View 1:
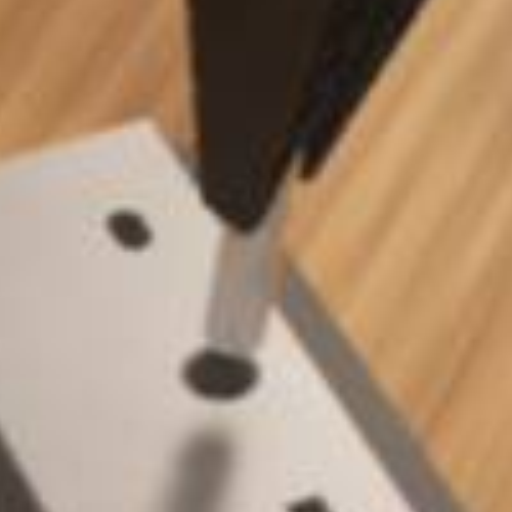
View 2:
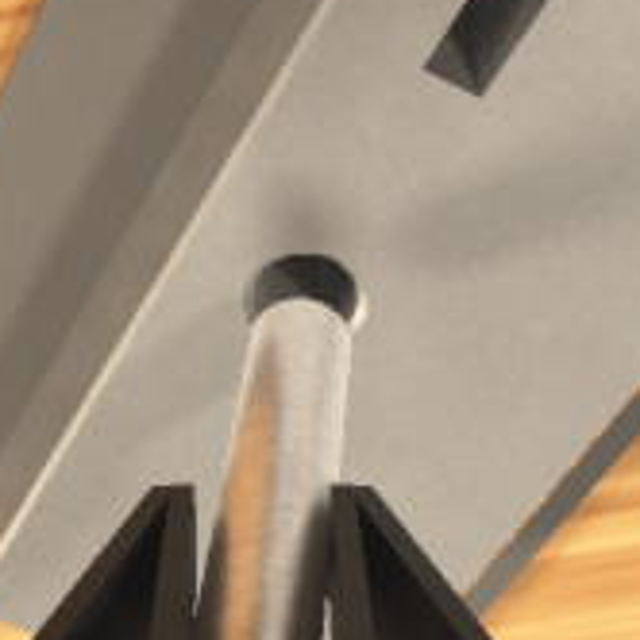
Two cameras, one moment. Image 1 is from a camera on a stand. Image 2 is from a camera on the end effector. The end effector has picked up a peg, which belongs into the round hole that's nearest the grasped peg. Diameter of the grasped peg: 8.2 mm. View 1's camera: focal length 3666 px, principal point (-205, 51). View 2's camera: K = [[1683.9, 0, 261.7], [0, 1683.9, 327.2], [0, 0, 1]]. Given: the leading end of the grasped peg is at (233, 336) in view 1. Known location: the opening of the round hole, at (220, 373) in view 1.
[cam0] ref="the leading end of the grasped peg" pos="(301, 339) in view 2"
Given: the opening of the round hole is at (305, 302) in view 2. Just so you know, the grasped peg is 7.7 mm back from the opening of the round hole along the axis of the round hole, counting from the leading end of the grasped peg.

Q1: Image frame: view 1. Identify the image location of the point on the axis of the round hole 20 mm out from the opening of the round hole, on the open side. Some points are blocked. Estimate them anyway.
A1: (222, 261)

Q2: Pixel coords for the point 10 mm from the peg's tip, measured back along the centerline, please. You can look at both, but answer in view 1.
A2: (243, 281)

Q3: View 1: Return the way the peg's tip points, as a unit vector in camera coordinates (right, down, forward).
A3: [-0.05, 0.74, 0.67]

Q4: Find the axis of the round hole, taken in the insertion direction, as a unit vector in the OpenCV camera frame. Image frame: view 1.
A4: [0.06, 0.76, 0.64]

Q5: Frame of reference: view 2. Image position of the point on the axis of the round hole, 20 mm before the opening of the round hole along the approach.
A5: (300, 453)

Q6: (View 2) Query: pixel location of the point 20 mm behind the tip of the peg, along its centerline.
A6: (280, 479)

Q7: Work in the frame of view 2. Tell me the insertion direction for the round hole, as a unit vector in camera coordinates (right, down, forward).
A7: [0.04, -0.59, 0.81]

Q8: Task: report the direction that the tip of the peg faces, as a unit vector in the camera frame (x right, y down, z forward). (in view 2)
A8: [0.09, -0.50, 0.86]

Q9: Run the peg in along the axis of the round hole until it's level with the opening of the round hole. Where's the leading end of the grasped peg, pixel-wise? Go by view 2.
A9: (303, 285)

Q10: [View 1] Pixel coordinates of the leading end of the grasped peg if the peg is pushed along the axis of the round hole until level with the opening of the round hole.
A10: (232, 378)

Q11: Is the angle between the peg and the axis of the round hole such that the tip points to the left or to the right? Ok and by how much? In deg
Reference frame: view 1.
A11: 7 degrees left

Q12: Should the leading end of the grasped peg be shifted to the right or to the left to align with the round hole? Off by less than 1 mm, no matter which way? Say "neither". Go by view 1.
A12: left

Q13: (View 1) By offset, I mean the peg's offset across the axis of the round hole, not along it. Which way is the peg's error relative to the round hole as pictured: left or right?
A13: Right

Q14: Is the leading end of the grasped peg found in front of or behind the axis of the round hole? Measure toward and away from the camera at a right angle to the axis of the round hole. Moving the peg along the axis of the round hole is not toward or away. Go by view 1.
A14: in front

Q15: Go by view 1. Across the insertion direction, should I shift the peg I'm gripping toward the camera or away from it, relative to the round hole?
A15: I should shift it away from the camera.

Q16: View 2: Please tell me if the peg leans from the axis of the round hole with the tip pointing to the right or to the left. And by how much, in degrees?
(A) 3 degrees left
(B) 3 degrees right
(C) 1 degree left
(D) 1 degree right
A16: B

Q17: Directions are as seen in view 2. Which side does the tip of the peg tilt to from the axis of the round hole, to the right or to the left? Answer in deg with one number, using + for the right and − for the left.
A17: +3
